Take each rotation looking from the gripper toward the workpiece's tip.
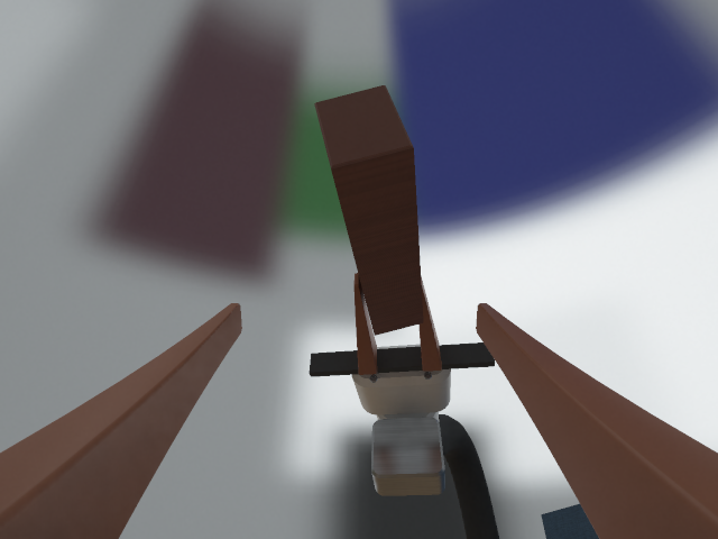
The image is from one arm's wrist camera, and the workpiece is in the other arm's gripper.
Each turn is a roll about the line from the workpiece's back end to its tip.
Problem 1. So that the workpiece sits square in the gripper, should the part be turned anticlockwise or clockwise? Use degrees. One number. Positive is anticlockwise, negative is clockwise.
+12
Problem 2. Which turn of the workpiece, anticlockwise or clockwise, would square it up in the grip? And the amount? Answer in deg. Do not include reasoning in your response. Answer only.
12 degrees anticlockwise
